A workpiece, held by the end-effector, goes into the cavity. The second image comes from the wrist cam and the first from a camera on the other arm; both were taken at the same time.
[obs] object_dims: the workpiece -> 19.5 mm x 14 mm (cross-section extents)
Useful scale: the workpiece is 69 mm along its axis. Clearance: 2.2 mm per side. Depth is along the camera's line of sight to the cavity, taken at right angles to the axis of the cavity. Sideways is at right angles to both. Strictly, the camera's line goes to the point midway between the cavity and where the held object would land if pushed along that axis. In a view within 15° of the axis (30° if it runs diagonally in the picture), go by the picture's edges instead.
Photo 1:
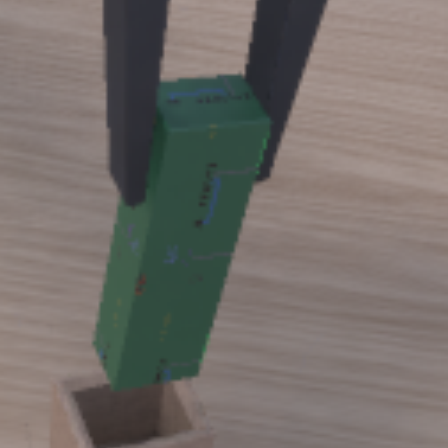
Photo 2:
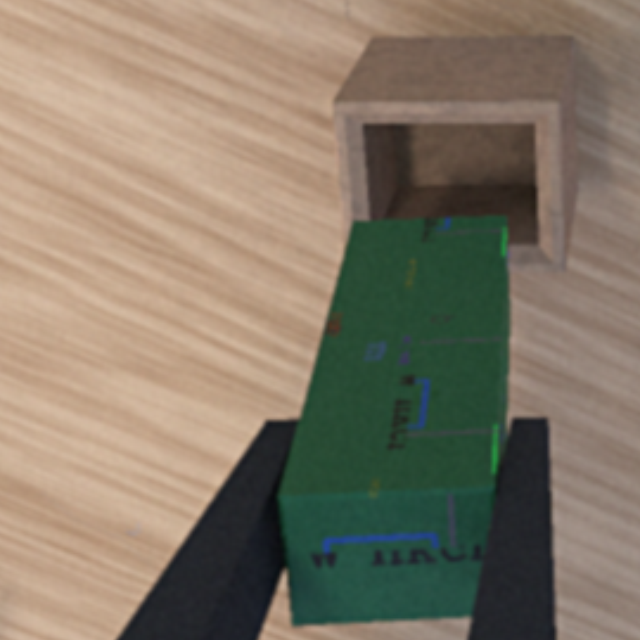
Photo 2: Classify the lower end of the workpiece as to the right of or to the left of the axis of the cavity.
right
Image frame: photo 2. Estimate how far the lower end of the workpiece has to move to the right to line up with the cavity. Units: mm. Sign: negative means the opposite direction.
-1.1
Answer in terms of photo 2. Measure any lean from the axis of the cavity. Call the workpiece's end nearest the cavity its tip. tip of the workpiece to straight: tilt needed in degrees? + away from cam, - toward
-2°
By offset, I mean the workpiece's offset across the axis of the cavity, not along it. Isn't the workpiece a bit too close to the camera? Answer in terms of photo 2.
No
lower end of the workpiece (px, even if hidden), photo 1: (144,361)
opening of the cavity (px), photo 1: (133,405)
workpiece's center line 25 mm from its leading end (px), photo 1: (164,279)
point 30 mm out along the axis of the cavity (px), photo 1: (143,318)
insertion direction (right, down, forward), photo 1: [-0.08, 0.63, 0.78]
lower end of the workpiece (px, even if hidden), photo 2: (432,267)
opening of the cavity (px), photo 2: (450,190)
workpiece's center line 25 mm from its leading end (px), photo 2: (421,351)
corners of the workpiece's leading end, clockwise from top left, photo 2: (356,222), (503,217), (507,310), (363,316)
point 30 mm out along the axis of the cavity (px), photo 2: (420,276)
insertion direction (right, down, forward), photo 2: [-0.01, -0.35, 0.94]
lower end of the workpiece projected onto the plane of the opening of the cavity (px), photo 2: (451,211)
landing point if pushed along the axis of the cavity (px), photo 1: (137,415)
